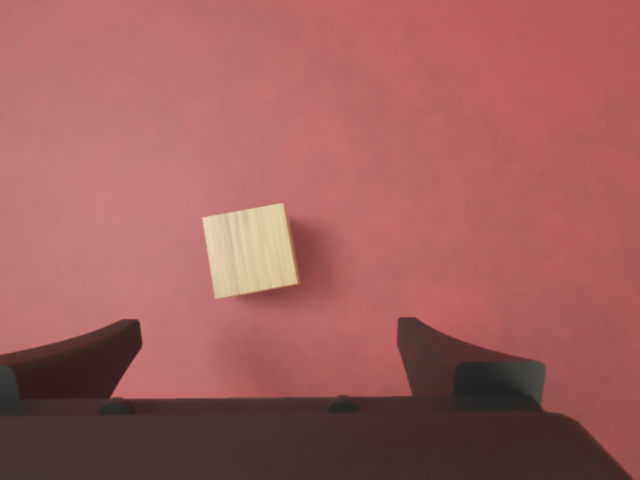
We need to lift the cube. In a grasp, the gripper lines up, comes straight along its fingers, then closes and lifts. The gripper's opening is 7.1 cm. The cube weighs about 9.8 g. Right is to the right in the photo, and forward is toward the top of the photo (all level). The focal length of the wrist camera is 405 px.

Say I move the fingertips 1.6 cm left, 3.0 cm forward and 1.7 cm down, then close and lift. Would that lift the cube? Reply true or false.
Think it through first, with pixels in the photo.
Open fingertips: [120, 234] and [337, 233]
Their height above the table: 1.8 cm
Way in: clear.
The fingers overlap it by 0.9 cm from their tips.
Width at the pads: 2.6 cm
Once gripped, the pads press on it about 5° from head-on.
Weight: about 9.8 g
Center of mass: [255, 253]
The pads can hold that.
Answer: true
